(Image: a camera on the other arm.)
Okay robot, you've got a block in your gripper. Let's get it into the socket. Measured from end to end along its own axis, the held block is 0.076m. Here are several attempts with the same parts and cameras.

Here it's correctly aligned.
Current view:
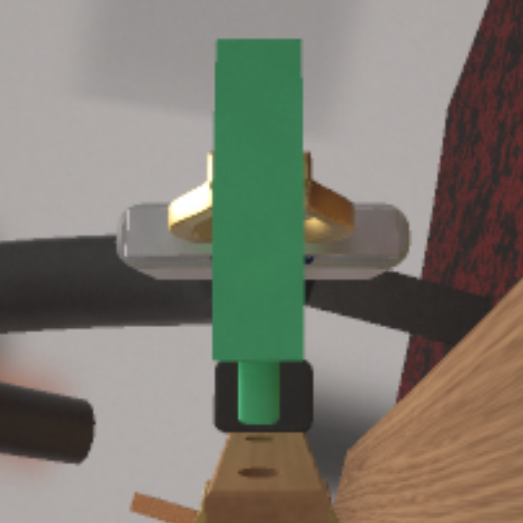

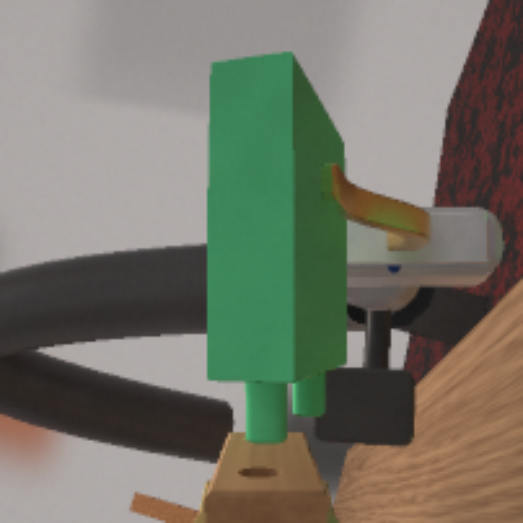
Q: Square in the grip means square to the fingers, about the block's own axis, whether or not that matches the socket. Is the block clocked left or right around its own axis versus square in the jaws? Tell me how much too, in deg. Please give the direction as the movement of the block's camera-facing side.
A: 0°
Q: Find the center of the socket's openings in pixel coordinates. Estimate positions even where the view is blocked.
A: [260, 453]
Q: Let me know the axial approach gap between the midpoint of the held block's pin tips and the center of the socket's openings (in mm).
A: 6.5

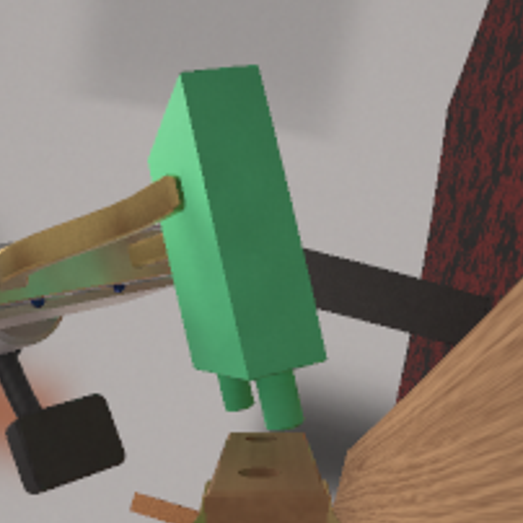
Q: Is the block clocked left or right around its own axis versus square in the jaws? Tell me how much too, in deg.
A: 27° left
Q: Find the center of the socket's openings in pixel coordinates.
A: [260, 453]
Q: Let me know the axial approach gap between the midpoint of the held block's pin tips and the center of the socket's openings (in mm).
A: 7.7

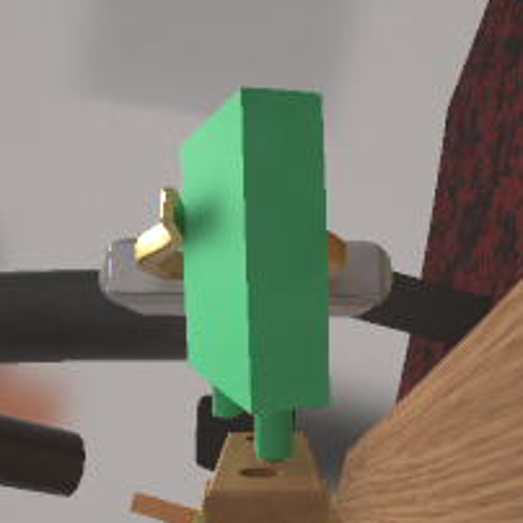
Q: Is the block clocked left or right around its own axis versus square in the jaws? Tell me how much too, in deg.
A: 20° right
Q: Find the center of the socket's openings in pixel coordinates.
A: [260, 453]
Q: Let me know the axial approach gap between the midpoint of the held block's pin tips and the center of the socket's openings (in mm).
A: 3.3

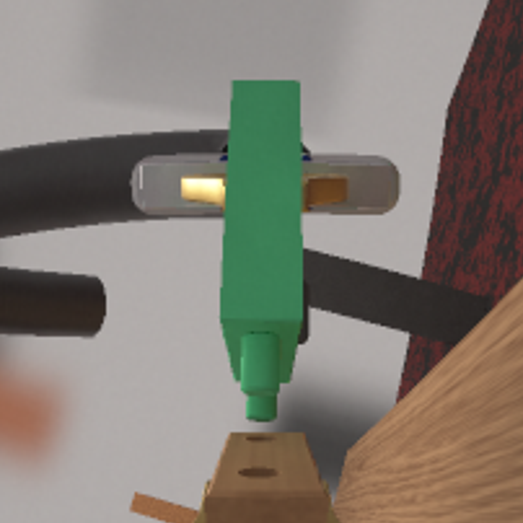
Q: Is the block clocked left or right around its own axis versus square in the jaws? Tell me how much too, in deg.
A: 0°
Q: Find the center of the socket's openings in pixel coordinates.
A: [260, 453]
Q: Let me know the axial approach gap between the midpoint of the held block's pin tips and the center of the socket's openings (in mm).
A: 9.8

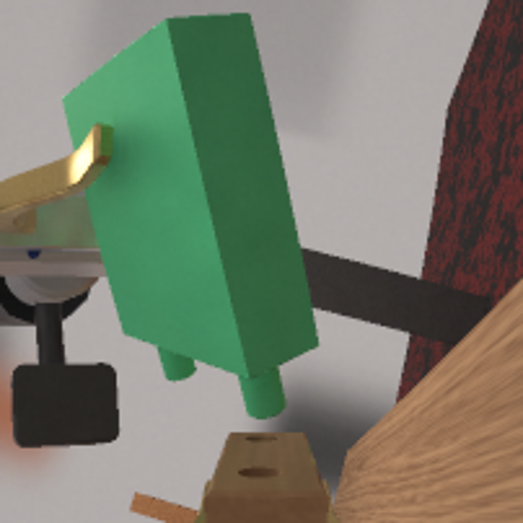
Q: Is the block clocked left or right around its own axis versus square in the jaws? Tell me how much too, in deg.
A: 8° right
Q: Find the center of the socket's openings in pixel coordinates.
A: [260, 453]
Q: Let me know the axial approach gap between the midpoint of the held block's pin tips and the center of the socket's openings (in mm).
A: 14.7

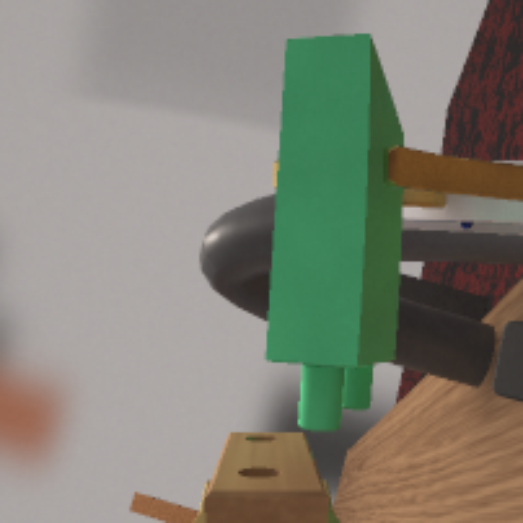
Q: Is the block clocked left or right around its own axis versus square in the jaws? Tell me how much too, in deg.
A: 31° right
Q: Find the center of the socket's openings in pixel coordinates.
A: [260, 453]
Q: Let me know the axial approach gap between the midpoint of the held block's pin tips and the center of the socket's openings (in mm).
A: 9.2

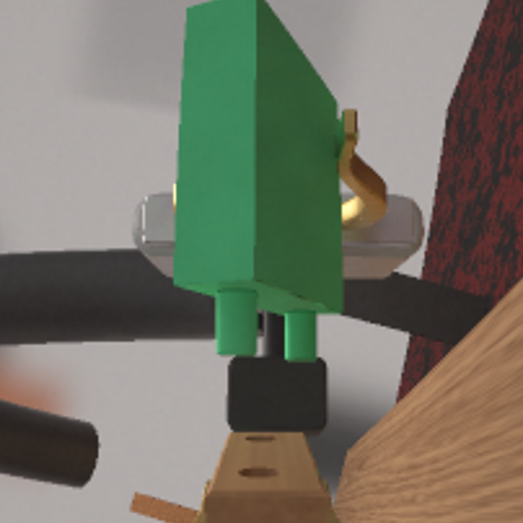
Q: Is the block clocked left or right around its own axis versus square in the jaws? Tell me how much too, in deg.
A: 23° left
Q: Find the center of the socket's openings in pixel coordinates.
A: [260, 453]
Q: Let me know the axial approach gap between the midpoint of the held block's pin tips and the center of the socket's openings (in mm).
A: 22.4
